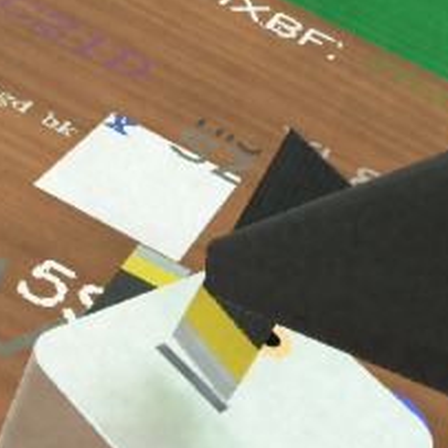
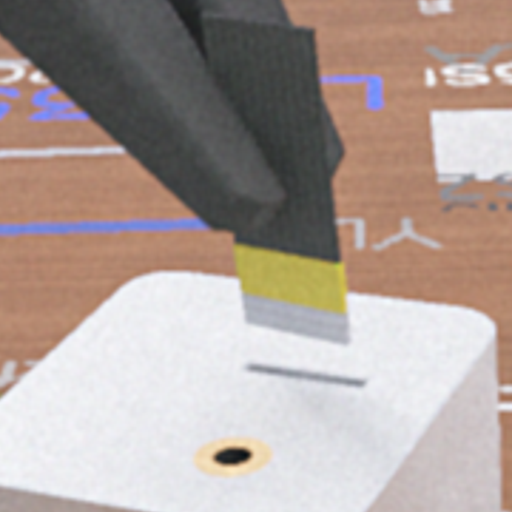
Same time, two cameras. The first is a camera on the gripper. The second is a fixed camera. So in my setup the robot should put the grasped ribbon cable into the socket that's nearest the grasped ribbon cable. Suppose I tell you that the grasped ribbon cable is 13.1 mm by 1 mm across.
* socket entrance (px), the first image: (192, 375)
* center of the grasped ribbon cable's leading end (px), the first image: (199, 367)
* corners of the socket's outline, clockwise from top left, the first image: (155, 345), (165, 341), (230, 406), (220, 412)
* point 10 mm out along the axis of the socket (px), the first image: (217, 327)
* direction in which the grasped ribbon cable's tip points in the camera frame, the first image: [-0.42, 0.77, 0.49]
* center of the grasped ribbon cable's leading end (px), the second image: (297, 333)
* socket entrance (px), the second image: (304, 373)
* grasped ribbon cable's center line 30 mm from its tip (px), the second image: (265, 81)
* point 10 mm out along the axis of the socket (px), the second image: (298, 290)
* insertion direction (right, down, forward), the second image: [0.07, 0.90, 0.44]
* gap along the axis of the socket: 3.9 mm
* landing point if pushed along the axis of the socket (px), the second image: (300, 364)
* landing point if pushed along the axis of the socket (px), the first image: (190, 385)
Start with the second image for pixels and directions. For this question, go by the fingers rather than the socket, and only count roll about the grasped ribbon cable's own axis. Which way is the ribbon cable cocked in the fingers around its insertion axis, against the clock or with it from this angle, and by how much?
Against the clock, 14.6°
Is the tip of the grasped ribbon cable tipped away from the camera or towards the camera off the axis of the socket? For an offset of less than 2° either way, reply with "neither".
away
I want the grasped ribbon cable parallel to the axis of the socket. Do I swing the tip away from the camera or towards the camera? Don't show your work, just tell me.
towards
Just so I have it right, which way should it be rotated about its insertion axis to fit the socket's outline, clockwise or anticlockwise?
Anticlockwise
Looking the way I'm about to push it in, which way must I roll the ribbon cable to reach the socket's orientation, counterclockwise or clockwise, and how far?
Counterclockwise, 7.9°.
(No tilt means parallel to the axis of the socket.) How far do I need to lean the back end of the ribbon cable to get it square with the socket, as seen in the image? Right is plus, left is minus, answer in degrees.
2.6°
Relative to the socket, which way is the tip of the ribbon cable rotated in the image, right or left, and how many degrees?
Right, 2.6 degrees
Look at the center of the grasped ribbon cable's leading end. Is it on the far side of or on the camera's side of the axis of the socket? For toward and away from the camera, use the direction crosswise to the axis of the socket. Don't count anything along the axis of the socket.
far side
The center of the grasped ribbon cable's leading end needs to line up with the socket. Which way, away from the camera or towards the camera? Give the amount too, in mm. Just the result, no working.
towards, 2.1 mm
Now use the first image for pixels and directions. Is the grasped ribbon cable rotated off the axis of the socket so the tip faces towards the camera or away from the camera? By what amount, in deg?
towards, 4.3°
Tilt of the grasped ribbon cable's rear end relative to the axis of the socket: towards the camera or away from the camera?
away
